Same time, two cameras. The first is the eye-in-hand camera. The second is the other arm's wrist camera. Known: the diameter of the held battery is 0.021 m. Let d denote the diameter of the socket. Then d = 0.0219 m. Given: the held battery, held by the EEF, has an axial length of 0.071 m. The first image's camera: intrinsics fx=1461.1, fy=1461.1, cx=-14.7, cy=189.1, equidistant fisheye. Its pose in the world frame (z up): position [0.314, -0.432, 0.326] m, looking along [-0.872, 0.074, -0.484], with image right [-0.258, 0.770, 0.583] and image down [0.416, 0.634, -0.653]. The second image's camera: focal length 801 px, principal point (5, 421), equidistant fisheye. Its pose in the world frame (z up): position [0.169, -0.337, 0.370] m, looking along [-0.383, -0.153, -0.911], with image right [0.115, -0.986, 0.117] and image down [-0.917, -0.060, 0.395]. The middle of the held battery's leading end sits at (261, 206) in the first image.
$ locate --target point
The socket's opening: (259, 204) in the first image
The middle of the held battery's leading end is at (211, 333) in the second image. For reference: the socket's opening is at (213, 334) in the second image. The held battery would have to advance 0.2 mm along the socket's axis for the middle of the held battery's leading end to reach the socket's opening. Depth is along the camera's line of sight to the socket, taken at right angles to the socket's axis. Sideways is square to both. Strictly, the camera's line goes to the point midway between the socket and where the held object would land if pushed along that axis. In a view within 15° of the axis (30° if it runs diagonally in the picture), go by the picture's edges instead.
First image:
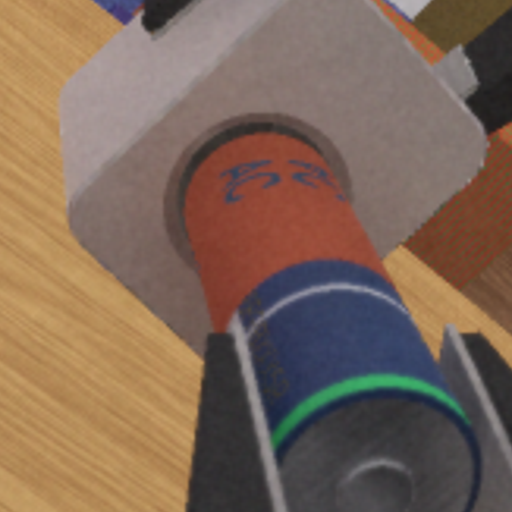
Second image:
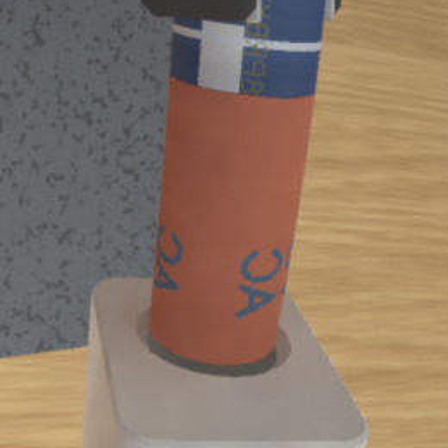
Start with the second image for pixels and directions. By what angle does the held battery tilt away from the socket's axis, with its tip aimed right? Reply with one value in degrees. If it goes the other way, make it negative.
0.4
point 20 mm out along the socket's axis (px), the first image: (283, 263)
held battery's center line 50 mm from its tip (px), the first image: (333, 385)
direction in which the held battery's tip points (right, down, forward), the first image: [0.02, -0.36, 0.93]
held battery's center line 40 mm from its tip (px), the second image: (241, 90)
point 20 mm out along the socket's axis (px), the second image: (230, 220)
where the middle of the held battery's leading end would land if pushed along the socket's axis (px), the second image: (211, 334)
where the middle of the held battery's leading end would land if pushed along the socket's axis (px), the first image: (261, 206)
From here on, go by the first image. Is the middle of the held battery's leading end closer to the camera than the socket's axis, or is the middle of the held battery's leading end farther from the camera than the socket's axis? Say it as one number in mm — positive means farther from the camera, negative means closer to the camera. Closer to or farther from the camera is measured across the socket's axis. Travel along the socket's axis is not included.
0.4
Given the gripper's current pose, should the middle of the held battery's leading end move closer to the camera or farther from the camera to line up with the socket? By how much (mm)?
closer, 0.4 mm
